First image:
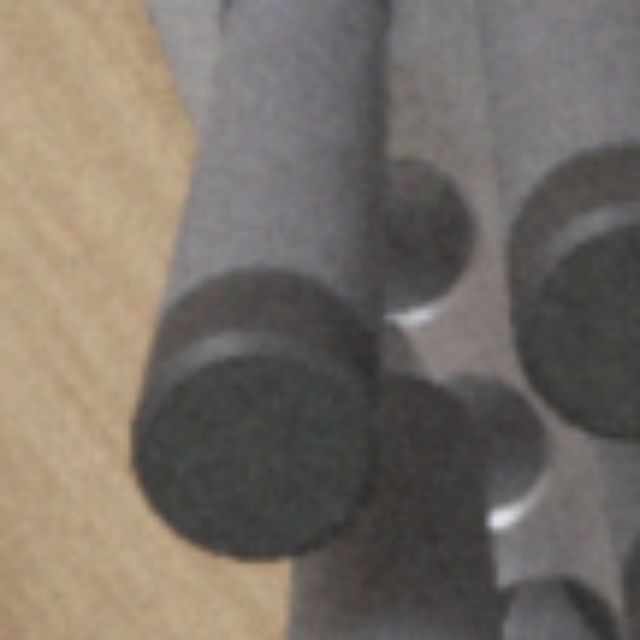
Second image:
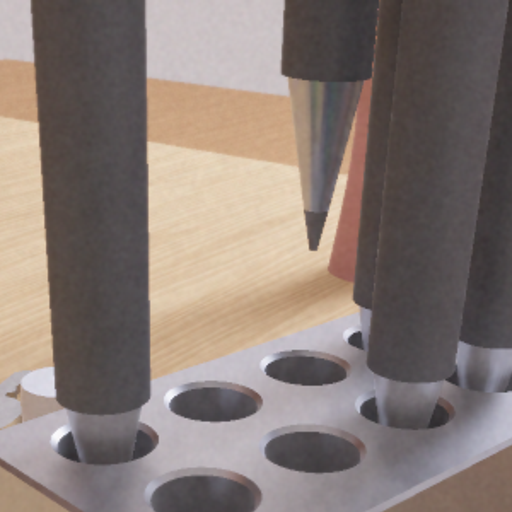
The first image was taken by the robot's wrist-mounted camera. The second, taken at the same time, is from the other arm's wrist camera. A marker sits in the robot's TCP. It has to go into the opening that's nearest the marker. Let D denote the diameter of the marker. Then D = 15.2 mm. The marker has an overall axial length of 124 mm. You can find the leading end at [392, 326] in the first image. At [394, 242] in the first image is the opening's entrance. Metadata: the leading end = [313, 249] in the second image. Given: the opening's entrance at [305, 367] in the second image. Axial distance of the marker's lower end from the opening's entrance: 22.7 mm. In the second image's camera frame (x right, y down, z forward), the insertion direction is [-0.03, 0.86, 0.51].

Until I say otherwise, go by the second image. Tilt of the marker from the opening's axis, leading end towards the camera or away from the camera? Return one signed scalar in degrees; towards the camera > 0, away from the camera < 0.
-0.2
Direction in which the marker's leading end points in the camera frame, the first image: [0.01, -0.42, 0.91]
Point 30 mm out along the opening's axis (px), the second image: [316, 209]
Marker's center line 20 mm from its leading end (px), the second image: [321, 134]
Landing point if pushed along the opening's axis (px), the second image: [305, 366]
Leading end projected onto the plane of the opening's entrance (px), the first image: [392, 243]
